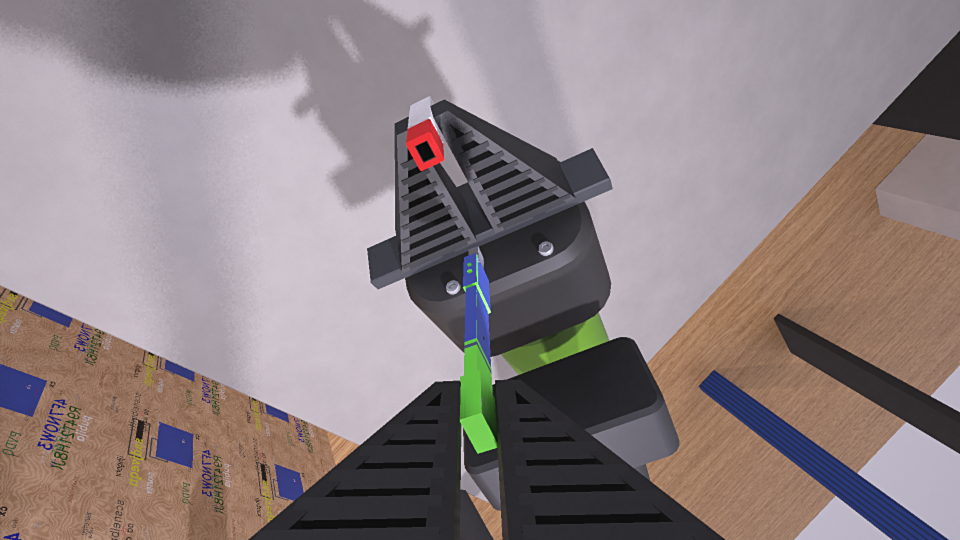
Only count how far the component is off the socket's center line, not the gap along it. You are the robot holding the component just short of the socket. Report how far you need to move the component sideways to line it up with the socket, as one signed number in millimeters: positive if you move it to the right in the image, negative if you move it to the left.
-11.3 mm

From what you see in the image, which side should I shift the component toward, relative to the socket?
The left

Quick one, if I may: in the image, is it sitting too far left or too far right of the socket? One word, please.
right

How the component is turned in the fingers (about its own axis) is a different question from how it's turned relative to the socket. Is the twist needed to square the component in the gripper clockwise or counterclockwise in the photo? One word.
clockwise

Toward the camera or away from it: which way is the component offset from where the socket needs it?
Away

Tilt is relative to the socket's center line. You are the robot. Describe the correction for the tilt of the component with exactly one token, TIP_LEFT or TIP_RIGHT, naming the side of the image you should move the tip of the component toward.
TIP_LEFT

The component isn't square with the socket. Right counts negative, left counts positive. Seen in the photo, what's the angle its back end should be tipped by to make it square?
-4°

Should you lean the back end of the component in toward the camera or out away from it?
away

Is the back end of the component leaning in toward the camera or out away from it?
toward

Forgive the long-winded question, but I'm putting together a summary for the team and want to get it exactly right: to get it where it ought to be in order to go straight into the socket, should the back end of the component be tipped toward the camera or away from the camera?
Away
